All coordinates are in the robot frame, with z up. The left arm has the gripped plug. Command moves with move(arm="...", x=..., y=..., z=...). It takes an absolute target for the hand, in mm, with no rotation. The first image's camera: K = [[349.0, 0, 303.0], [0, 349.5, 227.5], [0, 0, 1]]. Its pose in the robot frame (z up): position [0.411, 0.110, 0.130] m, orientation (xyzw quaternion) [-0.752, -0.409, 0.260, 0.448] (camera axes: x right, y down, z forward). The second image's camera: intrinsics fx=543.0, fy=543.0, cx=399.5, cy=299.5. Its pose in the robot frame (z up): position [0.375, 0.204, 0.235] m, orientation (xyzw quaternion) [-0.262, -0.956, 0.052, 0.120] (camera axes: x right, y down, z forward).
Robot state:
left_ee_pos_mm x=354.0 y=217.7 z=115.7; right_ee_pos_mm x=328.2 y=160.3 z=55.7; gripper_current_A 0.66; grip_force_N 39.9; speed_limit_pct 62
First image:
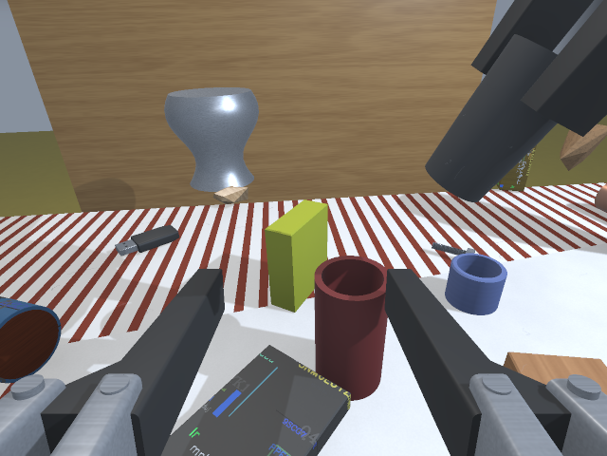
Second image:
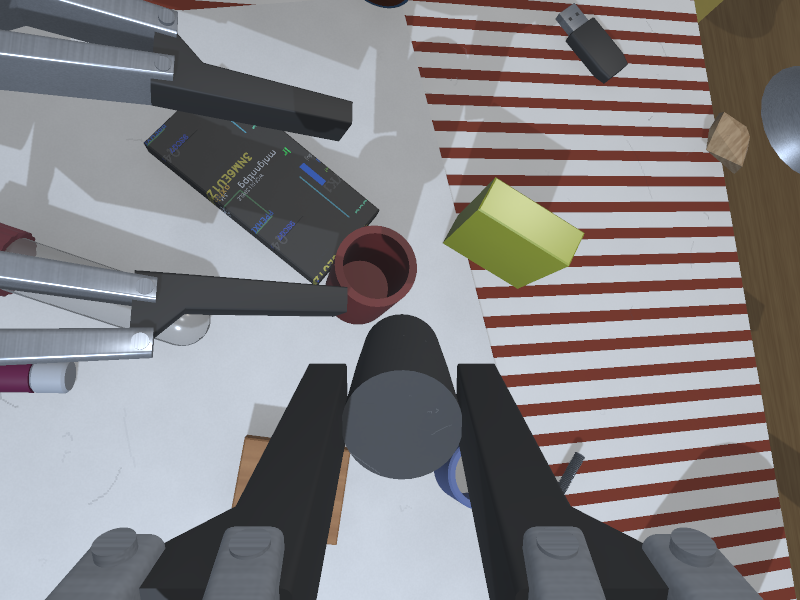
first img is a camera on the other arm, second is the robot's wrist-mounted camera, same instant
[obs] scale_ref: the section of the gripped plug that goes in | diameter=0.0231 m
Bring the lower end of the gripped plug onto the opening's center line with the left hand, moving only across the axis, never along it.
move(arm="left", x=338.4, y=189.7, z=115.7)

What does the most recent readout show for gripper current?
0.66 A

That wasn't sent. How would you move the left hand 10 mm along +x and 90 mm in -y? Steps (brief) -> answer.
Now at x=354.0 y=217.7 z=115.7
Move by x=10.0 y=-90.0 z=0.0
x: 354.0 + 10.0 = 364.0
y: 217.7 - 90.0 = 127.7
z: 115.7 + 0.0 = 115.7
=> move(arm="left", x=364.0, y=127.7, z=115.7)
